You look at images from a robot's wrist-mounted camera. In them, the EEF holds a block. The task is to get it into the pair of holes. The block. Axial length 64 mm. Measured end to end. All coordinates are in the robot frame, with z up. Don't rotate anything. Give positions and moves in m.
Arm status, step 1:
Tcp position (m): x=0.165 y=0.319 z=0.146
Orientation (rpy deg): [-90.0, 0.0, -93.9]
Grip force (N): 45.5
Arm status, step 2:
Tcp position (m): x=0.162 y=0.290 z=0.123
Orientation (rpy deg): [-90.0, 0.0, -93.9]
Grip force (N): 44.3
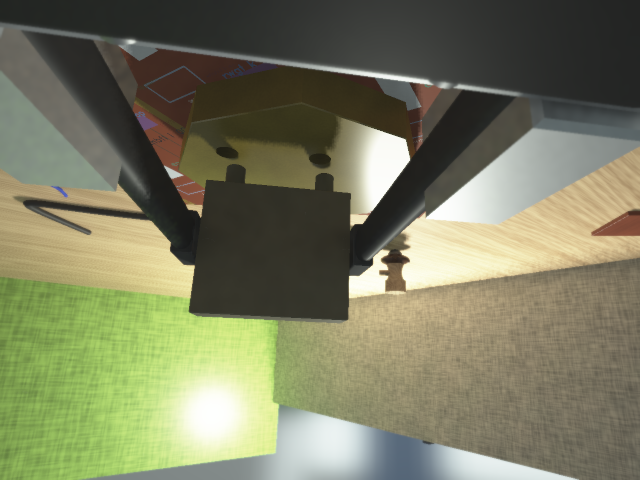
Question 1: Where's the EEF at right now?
x=0.162 y=0.290 z=0.123
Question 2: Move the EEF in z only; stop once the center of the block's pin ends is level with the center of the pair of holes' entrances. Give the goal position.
x=0.162 y=0.290 z=0.120
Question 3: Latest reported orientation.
[-90.0, 0.0, -93.9]
